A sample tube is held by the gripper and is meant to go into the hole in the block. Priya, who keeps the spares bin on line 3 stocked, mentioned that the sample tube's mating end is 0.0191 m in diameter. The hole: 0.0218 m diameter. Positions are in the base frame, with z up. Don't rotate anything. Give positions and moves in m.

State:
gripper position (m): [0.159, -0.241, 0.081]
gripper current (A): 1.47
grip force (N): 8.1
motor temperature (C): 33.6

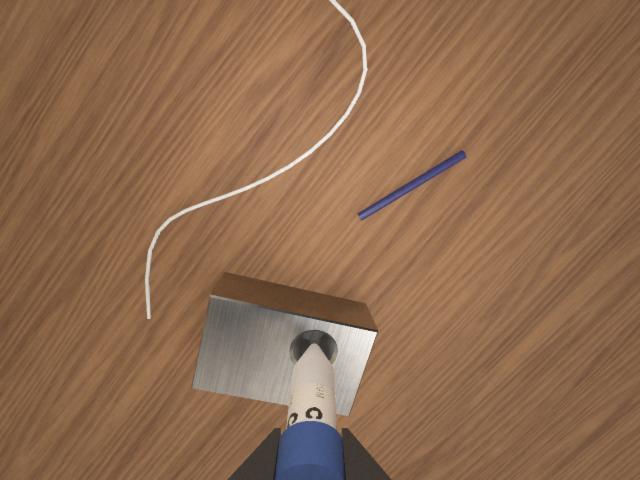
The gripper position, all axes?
[0.159, -0.241, 0.081]
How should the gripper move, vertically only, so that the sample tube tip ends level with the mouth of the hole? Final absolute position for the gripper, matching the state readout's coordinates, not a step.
[0.159, -0.241, 0.078]
